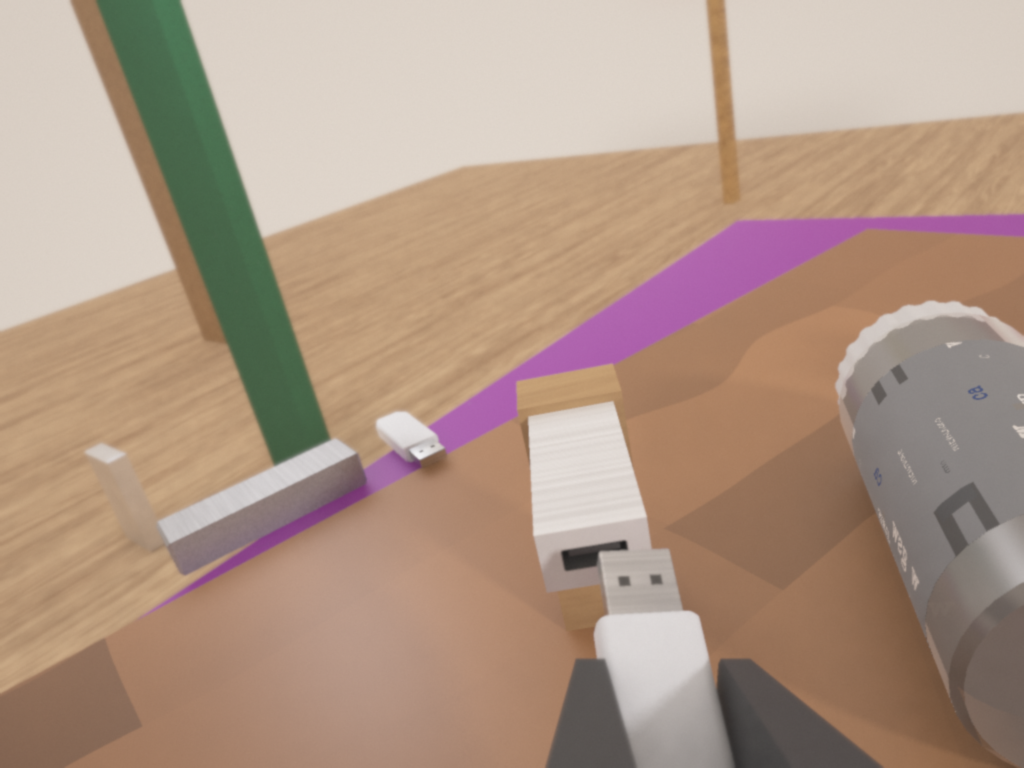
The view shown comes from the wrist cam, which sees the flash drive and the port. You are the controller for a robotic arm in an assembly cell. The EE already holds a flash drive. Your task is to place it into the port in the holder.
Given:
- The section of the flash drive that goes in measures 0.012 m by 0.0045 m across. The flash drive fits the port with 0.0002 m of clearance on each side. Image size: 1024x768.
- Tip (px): [632, 555]
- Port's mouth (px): [595, 555]
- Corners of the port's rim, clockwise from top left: [560, 550], [626, 539], [630, 561], [564, 571]
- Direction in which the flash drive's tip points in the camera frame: [-0.06, -0.74, 0.66]
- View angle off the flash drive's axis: 62.3°
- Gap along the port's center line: 8.9 mm
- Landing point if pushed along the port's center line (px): [625, 525]
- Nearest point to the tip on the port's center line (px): [600, 587]
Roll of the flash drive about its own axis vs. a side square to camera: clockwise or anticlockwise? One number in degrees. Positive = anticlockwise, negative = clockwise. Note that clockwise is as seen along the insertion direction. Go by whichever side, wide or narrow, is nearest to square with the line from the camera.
-12.8
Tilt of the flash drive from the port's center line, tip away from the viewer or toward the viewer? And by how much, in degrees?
Toward, 24.4°
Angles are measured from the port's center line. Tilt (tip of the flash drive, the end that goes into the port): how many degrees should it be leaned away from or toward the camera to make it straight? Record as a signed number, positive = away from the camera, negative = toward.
24.4°
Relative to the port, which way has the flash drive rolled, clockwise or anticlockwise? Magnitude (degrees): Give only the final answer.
Clockwise, 11.5°
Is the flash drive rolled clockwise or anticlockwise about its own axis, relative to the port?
Clockwise
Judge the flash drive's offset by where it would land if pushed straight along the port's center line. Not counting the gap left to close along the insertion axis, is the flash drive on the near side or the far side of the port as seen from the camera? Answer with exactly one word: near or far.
near
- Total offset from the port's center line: 8.4 mm
